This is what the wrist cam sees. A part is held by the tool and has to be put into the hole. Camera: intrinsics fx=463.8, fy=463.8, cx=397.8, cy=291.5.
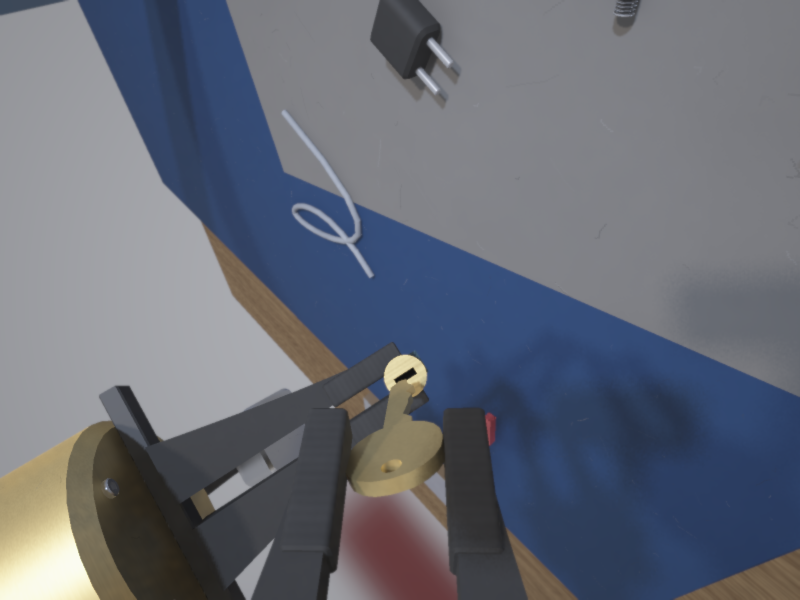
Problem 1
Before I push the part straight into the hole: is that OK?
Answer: No. Tilt the part's rear end 2 degrees to the right and 18 degrees toward the top of the picture, pivoting on its tip. Twist it 15 degrees anticlockwise, as seen from its rear end. Move the part 1 mm toward the top of the picture. Then guide it straight in.
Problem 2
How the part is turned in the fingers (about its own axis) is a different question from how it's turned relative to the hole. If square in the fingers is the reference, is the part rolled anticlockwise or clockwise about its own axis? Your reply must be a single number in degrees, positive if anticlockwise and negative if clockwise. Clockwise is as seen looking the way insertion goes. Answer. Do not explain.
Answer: 16
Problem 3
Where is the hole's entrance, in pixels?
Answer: [405, 376]
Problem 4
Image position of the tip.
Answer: [404, 383]
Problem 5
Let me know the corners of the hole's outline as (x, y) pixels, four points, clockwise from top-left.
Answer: [393, 379], [413, 366], [417, 373], [397, 386]
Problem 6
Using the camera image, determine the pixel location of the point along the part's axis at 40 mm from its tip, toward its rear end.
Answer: [394, 467]
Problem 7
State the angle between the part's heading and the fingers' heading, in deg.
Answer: 29 degrees
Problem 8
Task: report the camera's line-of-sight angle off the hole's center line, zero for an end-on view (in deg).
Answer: 4 degrees
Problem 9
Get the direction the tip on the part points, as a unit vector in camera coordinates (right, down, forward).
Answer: [0.06, -0.20, 0.98]
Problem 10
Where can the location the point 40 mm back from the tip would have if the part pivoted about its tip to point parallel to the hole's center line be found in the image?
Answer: [401, 401]
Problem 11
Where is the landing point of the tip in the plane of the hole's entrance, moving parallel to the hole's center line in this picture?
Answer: [404, 380]
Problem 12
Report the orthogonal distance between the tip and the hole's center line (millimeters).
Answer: 1 mm
